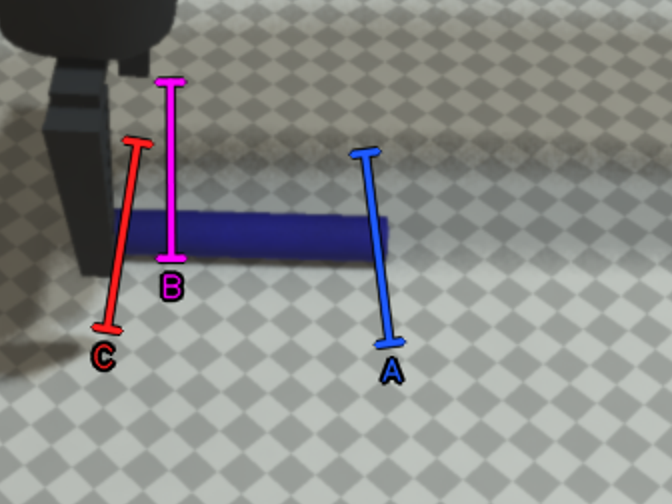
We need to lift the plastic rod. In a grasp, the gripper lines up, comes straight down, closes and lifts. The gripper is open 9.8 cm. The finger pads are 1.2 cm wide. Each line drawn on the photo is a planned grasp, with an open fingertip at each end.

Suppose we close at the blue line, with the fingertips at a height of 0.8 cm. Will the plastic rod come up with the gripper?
Yes.
